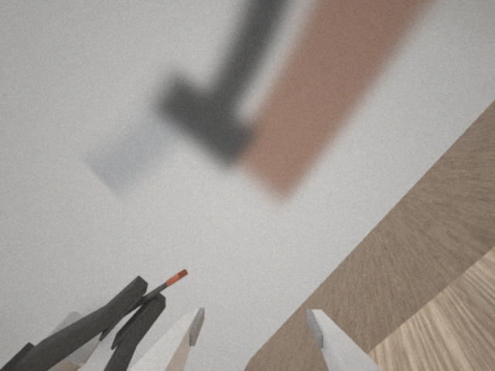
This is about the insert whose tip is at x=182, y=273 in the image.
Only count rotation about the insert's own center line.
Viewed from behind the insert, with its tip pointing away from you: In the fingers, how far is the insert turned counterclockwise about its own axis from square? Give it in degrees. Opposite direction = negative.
+23
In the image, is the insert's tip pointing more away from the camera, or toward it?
toward
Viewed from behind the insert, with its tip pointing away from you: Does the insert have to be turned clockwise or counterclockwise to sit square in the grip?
clockwise
